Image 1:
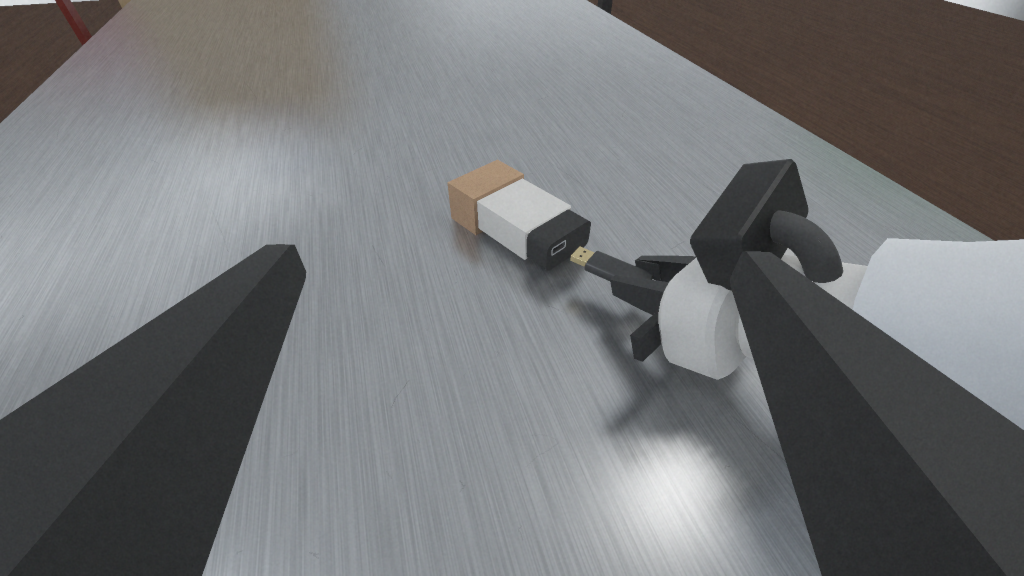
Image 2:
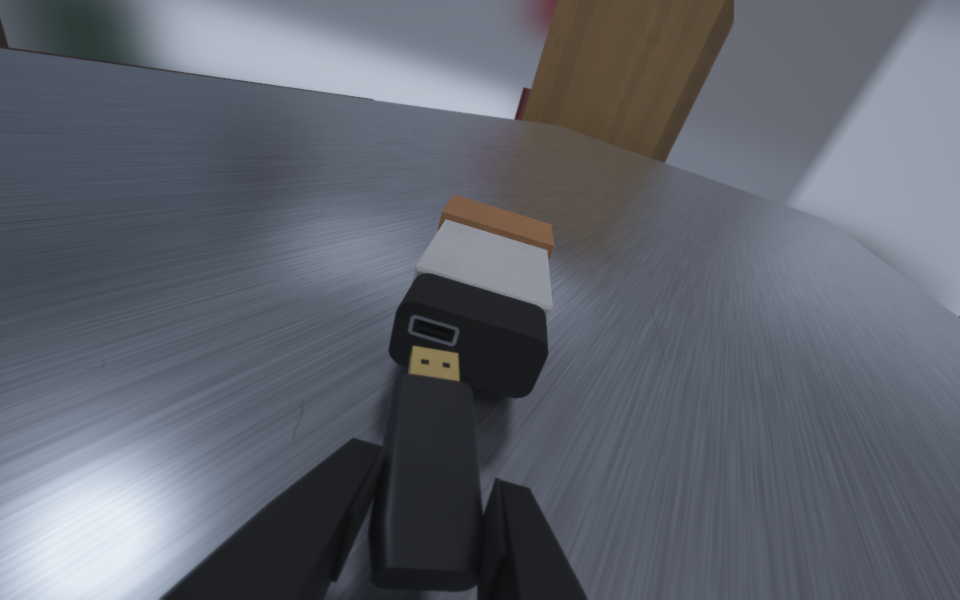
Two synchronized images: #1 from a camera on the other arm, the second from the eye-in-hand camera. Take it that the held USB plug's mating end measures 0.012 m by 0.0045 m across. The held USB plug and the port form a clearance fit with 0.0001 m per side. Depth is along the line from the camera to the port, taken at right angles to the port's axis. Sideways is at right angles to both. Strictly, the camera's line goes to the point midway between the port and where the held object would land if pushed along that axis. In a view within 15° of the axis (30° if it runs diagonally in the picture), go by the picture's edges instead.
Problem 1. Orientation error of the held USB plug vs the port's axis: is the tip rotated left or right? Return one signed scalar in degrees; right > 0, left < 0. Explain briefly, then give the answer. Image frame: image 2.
Tip at [434, 355]
50 mm back along its center line: [426, 566]
If it were straight, that would be at [361, 557]
The difference has a component of 63.9 px right
At about 6.65 px/mm, that's 63.9 / 6.65 = 9.6 mm
Its back end leans asin(9.6 / 50) = 11° that way, so its tip points left
Answer: -11
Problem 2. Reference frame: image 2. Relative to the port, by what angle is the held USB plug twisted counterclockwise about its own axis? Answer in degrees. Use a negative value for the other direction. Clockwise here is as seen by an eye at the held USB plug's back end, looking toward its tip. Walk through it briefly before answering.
Across its tip, its midline runs from [411, 352] to [456, 359]
Matched to the port, that would run from [411, 352] to [456, 359]
So it's rolled about 0°
Answer: 0
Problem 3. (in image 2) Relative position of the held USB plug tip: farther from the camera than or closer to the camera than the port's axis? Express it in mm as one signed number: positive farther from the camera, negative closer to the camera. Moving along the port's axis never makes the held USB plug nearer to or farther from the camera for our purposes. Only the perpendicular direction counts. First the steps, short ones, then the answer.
Image 2: tip at [434, 355], port at [433, 330]
Image 1: tip at [574, 253], port at [558, 247]
Let g be the gap along the axis, d the offset away from image 2's camera, and s the offset to the right in image 2
s ≈ 2.6 mm
In image 2 it looks 6.0 mm out along the axis: 0.58 g + 0.81 d - 0.02 s = 6.0
In image 1 it looks 11.1 mm out along the axis: 0.87 g + 0.33 d + 0.36 s = 11.1
Solving: g = 12.1 mm, d = -1.2 mm
Answer: -1.2
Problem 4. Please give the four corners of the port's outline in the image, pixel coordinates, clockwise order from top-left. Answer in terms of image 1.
[552, 249], [565, 241], [564, 246], [552, 254]
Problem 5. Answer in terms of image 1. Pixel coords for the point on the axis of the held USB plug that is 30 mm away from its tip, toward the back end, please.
[615, 270]
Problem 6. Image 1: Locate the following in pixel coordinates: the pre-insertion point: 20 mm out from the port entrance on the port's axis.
[581, 262]
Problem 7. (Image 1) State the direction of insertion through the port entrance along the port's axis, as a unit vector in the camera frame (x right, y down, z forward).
[-0.69, -0.52, 0.51]
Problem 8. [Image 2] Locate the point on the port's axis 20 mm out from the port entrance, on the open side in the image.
[415, 375]
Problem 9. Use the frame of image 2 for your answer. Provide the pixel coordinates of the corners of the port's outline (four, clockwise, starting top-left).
[414, 317], [455, 330], [452, 343], [411, 331]
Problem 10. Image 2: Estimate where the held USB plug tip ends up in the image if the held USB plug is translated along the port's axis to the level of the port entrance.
[443, 330]
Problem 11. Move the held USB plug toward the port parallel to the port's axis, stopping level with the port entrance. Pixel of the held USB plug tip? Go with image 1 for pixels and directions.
[561, 244]
